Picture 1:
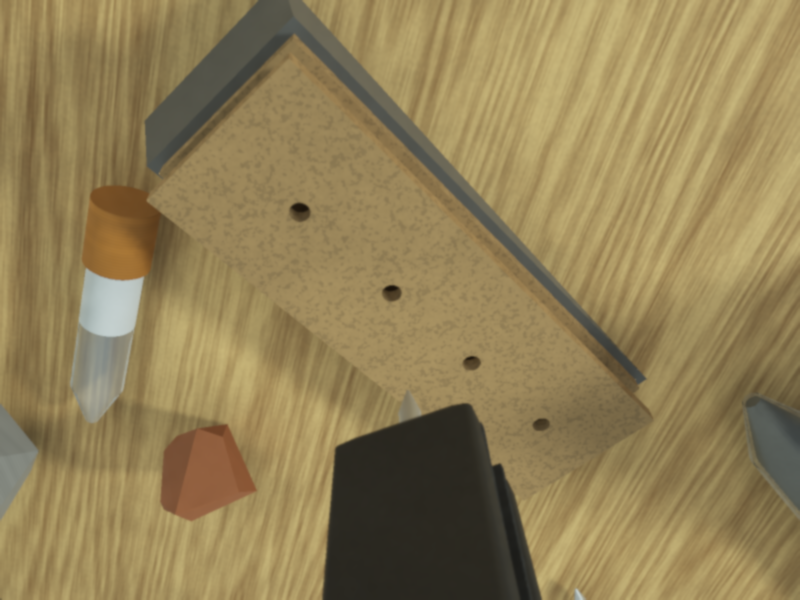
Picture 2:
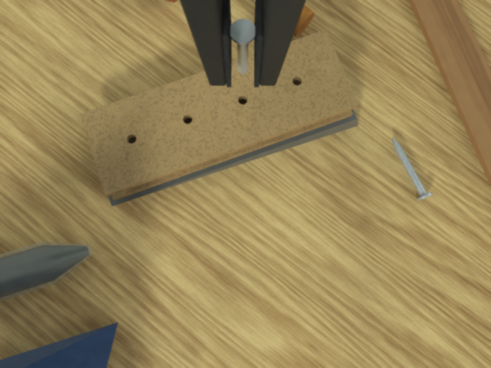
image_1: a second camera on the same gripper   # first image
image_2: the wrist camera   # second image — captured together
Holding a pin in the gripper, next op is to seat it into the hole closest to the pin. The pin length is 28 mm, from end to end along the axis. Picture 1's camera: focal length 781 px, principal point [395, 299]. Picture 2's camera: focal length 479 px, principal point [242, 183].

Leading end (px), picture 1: [407, 391]
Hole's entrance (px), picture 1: [391, 293]
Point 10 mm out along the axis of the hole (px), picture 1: [394, 328]
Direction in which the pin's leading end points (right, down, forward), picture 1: [-0.05, -0.56, 0.83]
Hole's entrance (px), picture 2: [242, 100]
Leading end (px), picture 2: [242, 74]
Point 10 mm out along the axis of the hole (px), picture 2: [242, 89]
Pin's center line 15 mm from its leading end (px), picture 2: [242, 53]
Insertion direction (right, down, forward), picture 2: [0.00, 0.18, 0.98]
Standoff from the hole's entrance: 25.5 mm
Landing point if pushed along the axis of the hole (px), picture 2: [242, 103]
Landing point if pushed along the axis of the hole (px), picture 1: [398, 290]
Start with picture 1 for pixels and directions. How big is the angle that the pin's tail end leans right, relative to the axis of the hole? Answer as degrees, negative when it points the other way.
0
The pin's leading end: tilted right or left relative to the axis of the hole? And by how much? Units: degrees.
0°
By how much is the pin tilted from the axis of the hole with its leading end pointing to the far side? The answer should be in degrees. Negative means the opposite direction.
0
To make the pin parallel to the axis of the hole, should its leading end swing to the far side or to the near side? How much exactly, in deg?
0°
